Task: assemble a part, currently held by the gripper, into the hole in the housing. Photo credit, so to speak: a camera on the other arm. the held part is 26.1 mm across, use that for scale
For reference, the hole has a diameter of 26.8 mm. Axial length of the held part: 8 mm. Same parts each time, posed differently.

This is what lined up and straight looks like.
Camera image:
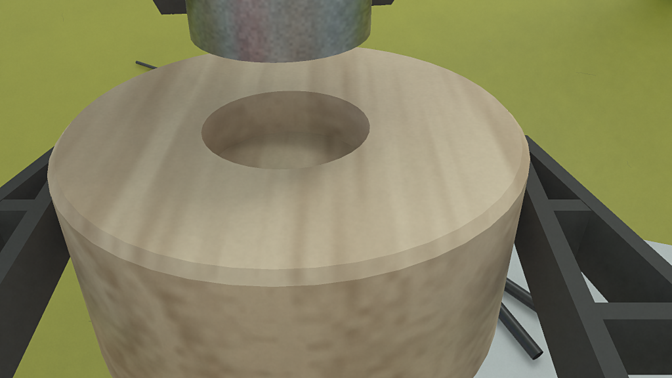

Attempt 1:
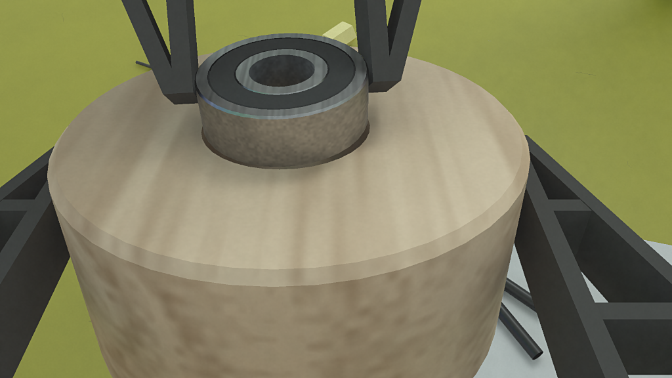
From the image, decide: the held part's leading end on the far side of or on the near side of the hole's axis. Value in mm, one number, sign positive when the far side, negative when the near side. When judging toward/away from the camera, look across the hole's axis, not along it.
0.0
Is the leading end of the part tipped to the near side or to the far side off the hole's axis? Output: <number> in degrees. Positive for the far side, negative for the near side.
6
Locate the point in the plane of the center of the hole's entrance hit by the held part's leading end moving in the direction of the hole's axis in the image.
(286, 125)

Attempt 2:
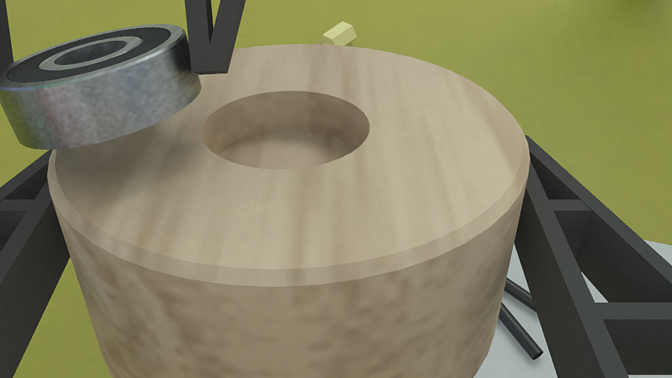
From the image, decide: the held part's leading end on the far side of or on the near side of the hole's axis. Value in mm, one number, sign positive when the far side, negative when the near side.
-1.1
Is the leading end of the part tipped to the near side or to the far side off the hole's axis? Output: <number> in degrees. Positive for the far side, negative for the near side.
-6
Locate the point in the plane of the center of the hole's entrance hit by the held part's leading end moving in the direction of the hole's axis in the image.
(121, 147)

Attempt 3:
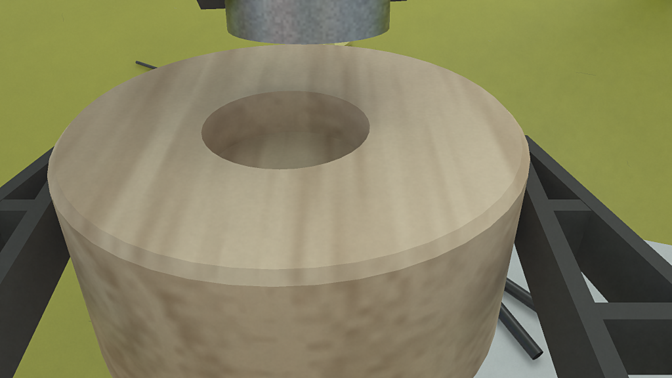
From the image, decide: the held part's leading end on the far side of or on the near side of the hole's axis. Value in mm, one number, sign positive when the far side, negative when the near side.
9.3
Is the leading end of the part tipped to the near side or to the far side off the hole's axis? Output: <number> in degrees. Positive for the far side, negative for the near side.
-8
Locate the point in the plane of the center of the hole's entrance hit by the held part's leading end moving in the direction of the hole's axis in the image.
(310, 99)

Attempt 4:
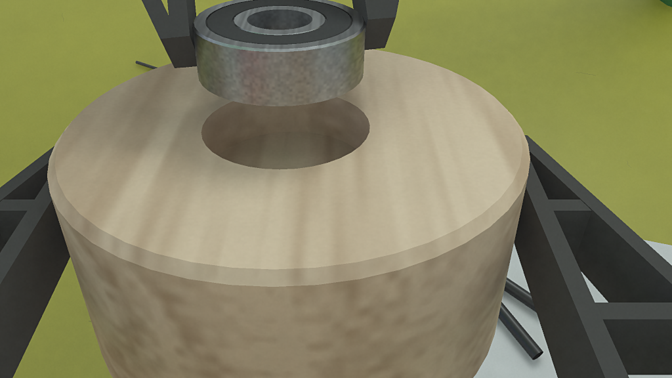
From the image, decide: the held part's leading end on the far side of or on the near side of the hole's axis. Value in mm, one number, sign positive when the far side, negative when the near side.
4.2
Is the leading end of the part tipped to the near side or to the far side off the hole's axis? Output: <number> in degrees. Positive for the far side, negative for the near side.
0
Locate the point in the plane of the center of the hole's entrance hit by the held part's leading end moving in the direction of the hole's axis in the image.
(283, 113)
